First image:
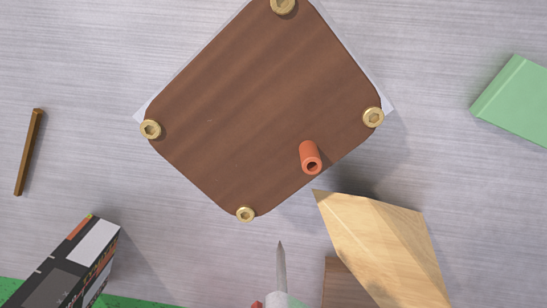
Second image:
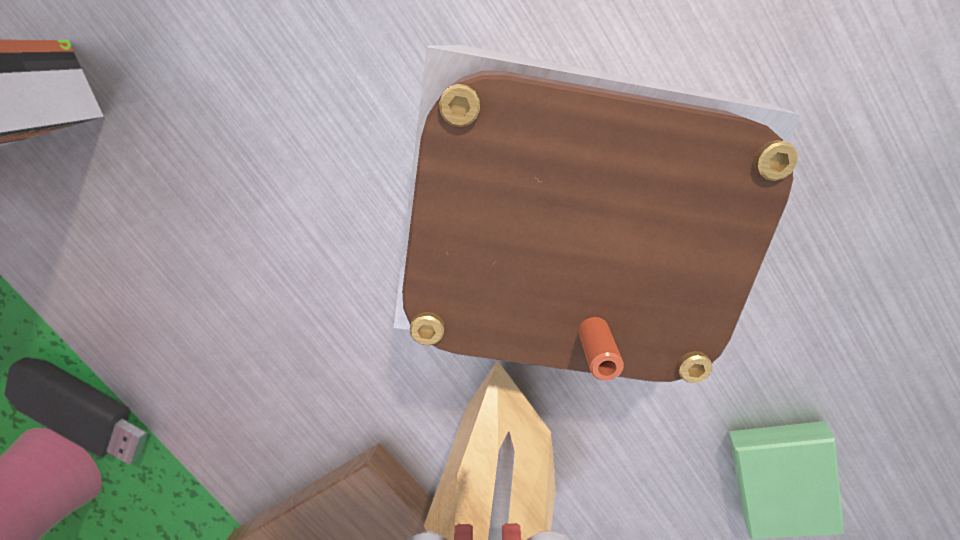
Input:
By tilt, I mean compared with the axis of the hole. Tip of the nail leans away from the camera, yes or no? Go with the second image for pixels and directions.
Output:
No
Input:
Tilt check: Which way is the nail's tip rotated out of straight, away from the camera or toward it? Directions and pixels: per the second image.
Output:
The tip is rotated 6.2° toward the camera.
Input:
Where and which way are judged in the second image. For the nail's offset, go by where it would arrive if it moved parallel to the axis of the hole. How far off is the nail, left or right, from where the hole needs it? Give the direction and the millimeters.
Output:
17 mm left
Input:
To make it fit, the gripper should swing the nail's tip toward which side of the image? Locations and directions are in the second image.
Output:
Left
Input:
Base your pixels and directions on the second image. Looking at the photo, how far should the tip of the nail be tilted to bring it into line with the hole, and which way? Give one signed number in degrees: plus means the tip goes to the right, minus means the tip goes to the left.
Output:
-8.8°
